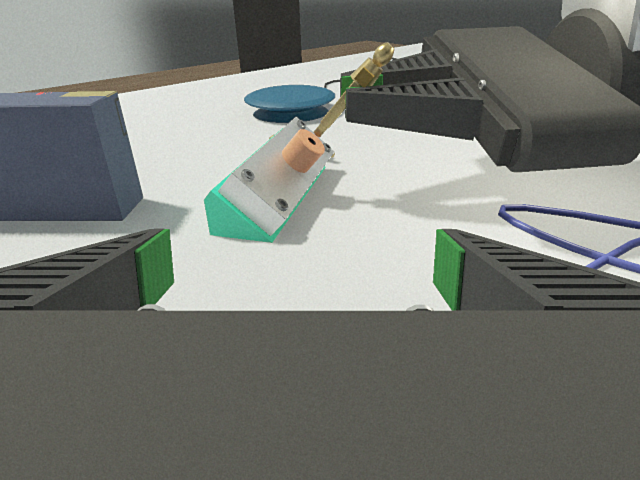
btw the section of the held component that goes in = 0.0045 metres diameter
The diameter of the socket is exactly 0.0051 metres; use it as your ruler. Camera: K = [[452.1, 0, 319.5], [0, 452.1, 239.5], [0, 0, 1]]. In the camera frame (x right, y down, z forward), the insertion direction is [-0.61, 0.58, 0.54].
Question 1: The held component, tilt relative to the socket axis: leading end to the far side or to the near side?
near side
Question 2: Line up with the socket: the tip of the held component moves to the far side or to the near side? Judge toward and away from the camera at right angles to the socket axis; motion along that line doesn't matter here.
near side
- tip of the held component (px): (316, 134)
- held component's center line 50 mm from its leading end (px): (385, 52)
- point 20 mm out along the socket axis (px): (337, 111)
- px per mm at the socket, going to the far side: 0.8
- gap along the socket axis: 2.9 mm
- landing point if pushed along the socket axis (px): (313, 138)
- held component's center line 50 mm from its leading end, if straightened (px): (385, 55)
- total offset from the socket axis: 3.4 mm
